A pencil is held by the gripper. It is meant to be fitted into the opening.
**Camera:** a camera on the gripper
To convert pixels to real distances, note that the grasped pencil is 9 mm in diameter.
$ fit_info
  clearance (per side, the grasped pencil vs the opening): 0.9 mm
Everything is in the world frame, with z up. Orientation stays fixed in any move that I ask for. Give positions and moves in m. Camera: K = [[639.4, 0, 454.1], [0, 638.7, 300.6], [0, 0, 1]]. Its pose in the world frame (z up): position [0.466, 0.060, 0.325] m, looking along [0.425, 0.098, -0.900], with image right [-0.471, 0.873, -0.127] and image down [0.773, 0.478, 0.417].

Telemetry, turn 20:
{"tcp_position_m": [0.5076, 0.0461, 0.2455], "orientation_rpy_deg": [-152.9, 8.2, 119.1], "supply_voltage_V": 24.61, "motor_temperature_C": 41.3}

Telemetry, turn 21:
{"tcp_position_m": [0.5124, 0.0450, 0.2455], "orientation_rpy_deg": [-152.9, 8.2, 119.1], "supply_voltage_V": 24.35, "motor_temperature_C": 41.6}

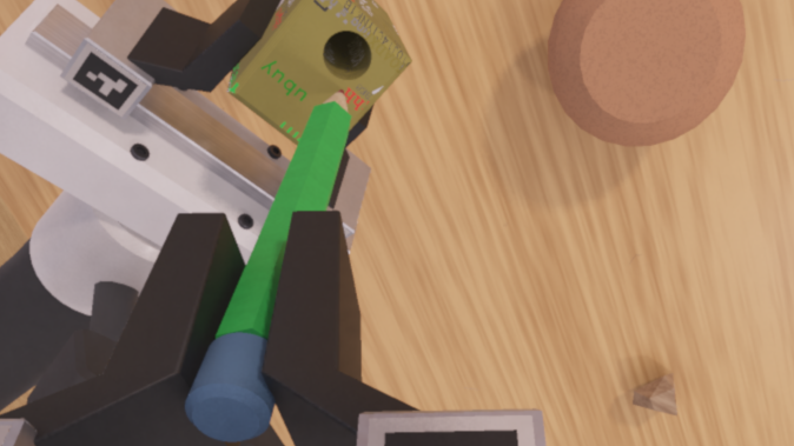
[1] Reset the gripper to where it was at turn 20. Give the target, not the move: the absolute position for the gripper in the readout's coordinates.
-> [0.5076, 0.0461, 0.2455]
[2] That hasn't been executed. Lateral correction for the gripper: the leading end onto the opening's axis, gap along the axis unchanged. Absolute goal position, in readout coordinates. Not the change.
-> [0.5047, 0.0433, 0.2464]
